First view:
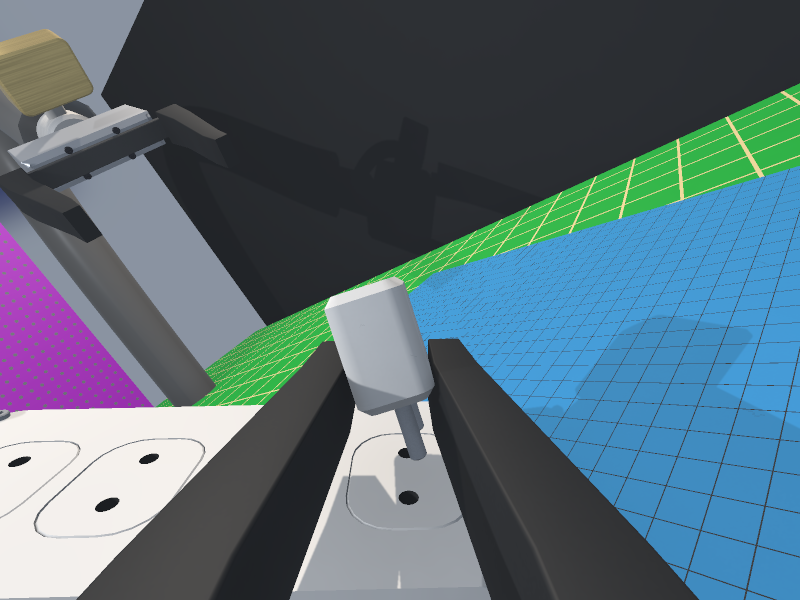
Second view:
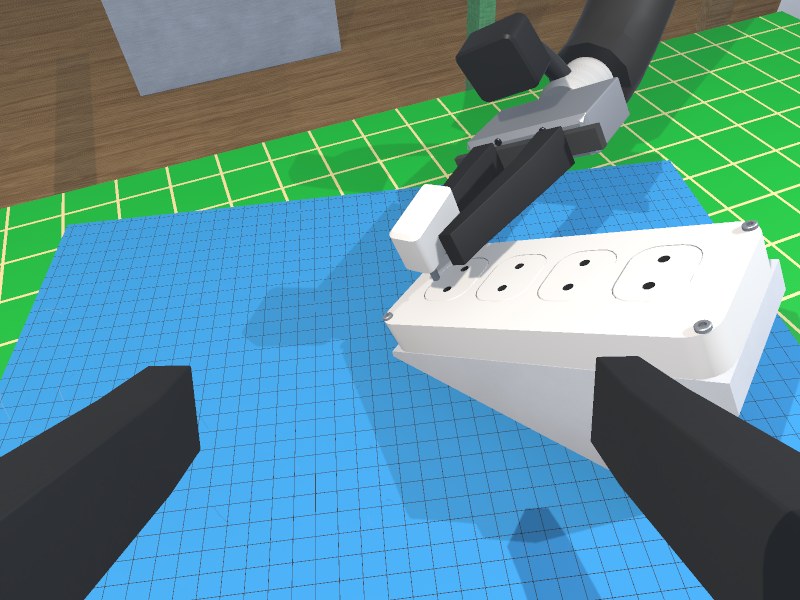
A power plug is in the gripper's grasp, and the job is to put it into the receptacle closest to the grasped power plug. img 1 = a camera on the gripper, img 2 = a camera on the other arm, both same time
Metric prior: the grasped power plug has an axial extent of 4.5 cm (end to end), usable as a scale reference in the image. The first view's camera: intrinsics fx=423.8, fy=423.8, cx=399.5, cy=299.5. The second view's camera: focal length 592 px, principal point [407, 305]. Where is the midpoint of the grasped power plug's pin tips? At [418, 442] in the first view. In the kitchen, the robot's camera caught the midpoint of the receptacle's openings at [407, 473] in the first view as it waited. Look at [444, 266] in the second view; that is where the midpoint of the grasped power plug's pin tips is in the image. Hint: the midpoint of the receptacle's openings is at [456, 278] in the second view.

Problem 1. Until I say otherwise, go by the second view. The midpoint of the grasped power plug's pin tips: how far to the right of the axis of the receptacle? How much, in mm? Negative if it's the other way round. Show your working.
Tip at [444, 266], receptacle at [456, 278]
Gap along the axis ≈ 9.5 mm
Pushed straight in, it lands at [451, 279]
Its miss has a component of 4.3 px left
Scale that way ≈ 1.76 px/mm
Offset = 4.3 / 1.76 = 2.4 mm
So: -2.4
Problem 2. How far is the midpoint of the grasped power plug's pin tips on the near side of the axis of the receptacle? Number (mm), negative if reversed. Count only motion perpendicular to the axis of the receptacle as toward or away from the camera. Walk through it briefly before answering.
The second view: tip at [444, 266], receptacle at [456, 278]
The first view: tip at [418, 442], receptacle at [407, 473]
Let g be the gap along the axis, d the offset away from the second view's camera, and s the offset to the right in the second view
s ≈ -2.4 mm
In the second view it looks 9.4 mm out along the axis: 0.9 g + 0.44 d = 9.4
In the first view it looks 7.9 mm out along the axis: 0.8 g - 0.39 d - 0.46 s = 7.9
Solving: g = 9.5 mm, d = 2.0 mm
So: -2.0
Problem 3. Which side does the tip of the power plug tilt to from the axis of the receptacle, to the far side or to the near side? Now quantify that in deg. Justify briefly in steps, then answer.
If it were straight, the power plug would be seen about 66° from end-on
It's seen about 46° from end-on
Its rear end leans 66 - 46 = 20° to the near side, so its tip points to the far side
So: far side, 20°
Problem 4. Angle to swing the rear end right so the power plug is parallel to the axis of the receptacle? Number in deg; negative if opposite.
-3
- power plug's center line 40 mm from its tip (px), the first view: [372, 303]
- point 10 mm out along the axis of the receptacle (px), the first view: [407, 441]
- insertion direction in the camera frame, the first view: [0.02, 0.97, 0.25]
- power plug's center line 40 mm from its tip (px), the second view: [422, 215]
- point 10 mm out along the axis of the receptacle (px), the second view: [448, 264]
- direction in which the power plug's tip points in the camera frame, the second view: [0.34, 0.61, 0.72]
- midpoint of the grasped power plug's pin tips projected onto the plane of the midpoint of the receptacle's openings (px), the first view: [418, 472]
